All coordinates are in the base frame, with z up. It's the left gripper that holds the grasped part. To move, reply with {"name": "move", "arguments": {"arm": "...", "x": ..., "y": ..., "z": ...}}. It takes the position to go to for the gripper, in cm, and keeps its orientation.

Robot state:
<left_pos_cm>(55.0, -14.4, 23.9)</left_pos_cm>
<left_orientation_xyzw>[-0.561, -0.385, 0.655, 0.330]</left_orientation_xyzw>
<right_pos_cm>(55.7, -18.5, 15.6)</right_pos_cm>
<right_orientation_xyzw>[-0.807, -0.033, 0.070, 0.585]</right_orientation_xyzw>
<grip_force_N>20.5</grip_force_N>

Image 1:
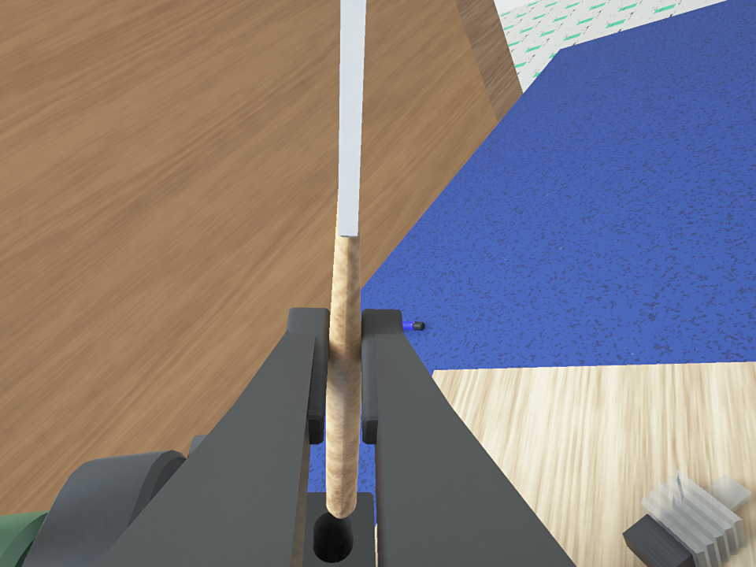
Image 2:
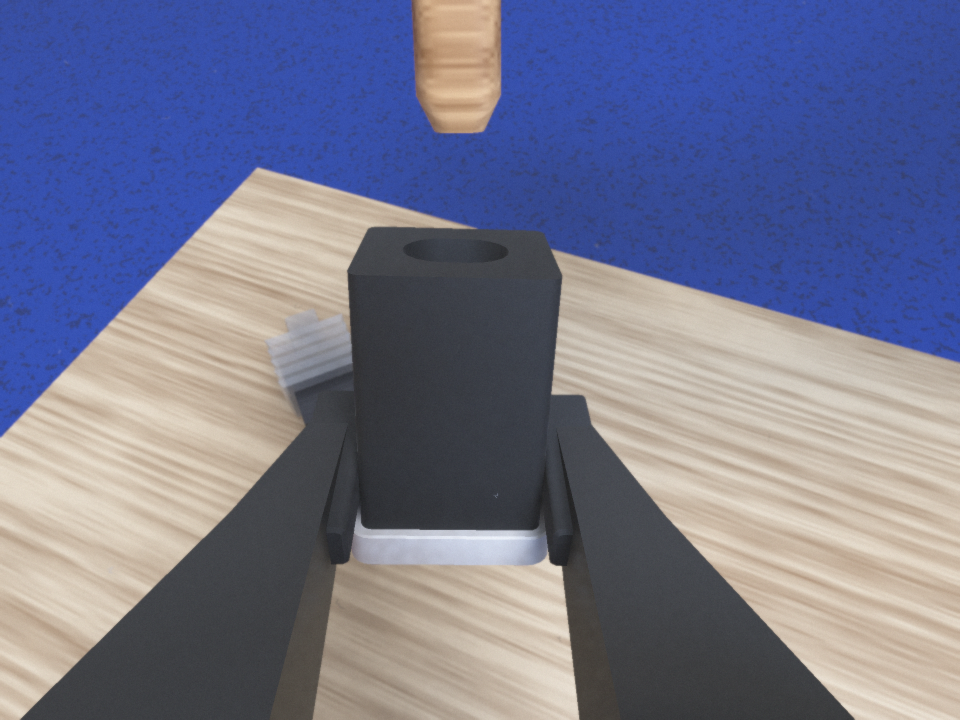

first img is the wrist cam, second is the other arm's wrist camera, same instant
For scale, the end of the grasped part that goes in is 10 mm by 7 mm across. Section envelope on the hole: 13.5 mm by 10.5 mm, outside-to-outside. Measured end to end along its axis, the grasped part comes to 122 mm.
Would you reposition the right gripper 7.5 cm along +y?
{"name": "move", "arguments": {"arm": "right", "x": 55.7, "y": -11.0, "z": 15.6}}
